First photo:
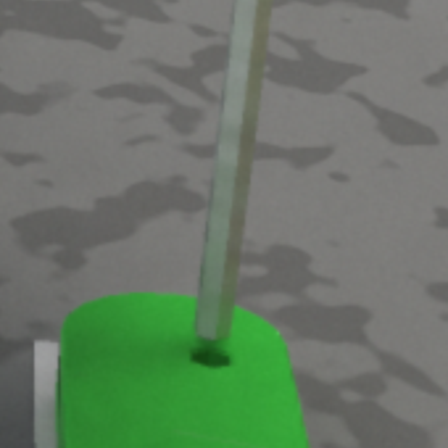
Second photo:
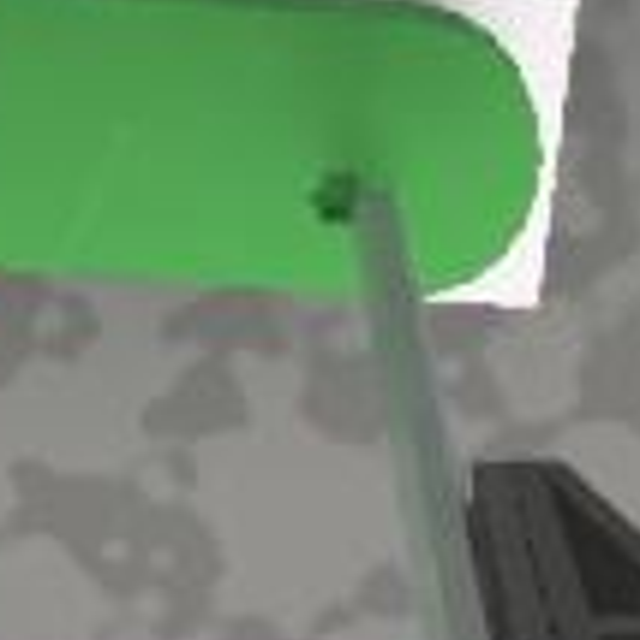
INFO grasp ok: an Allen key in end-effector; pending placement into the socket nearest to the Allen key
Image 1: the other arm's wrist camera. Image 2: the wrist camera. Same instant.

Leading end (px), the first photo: [211, 334]
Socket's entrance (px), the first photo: [211, 357]
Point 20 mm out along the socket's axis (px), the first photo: [236, 157]
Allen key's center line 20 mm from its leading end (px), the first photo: [236, 135]
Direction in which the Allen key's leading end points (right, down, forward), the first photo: [-0.14, 0.91, 0.39]
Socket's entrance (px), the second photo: [339, 200]
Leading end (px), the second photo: [375, 208]
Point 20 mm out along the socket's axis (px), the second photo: [353, 287]
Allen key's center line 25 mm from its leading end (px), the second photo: [398, 322]
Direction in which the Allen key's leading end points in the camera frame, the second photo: [0.01, -0.30, 0.95]
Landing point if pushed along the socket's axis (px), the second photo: [374, 203]
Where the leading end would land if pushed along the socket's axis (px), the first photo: [210, 345]
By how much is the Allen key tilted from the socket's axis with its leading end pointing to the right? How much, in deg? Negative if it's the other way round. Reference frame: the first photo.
0
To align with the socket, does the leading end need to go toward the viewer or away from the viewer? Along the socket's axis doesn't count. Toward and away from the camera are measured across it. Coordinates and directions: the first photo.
Toward
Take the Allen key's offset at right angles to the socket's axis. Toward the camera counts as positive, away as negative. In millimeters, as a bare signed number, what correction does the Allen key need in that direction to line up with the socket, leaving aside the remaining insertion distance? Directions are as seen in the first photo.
2.6
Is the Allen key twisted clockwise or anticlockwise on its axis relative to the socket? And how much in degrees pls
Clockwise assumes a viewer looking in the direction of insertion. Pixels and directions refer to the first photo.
Unclear from this view: somewhere between 17° clockwise and 11° anticlockwise. A closer look or another angle would help.
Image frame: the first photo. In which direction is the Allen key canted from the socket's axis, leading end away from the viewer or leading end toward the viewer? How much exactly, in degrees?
0°
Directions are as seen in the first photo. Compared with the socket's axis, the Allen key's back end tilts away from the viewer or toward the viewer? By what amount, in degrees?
0°
